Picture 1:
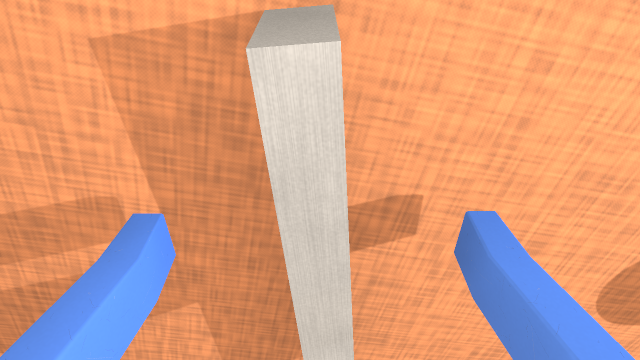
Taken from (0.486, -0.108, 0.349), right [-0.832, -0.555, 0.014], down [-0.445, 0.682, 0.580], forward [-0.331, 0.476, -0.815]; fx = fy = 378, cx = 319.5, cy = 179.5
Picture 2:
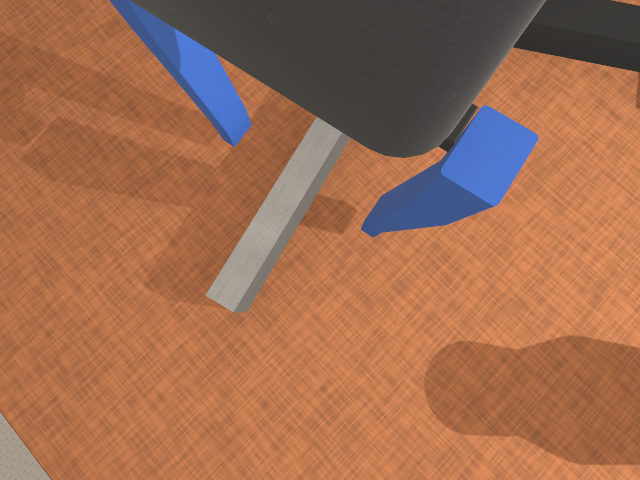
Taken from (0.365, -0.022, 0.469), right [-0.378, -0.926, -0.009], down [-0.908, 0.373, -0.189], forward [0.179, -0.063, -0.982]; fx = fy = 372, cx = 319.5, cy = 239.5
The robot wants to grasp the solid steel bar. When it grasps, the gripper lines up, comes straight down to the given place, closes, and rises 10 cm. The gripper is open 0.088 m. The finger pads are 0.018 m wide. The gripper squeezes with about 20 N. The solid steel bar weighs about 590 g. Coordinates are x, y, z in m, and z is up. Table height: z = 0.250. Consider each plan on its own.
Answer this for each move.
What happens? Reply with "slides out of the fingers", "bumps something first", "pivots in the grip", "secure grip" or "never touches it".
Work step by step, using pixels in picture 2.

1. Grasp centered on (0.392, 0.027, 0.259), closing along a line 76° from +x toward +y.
Open fingertips: (145, 313) and (301, 289)
Their height above the table: 0.009 m
Way in: clear.
The fingers overlap it by 0.023 m from their tips.
They meet a corner or a slope.
That's too steep for friction to hold.
Answer: slides out of the fingers

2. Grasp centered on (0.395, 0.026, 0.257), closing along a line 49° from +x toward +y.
Open fingertips: (152, 271) and (297, 321)
Their height above the table: 0.007 m
Way in: clear.
The fingers overlap it by 0.024 m from their tips.
Width at the pads: 0.018 m
Once gripped, the pads press on it about 5° from head-on.
Weight: about 590 g
Center of mass: (296, 191), 0.069 m horizontally from the middle of where it's gripped
That's more twist than the pads can resist.
Answer: pivots in the grip

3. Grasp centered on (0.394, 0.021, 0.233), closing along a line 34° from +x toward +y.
Open fingertips: (187, 256) and (299, 336)
Their height above the table: -0.017 m
Way in: a finger hits the table at (307, 325).
Answer: bumps something first
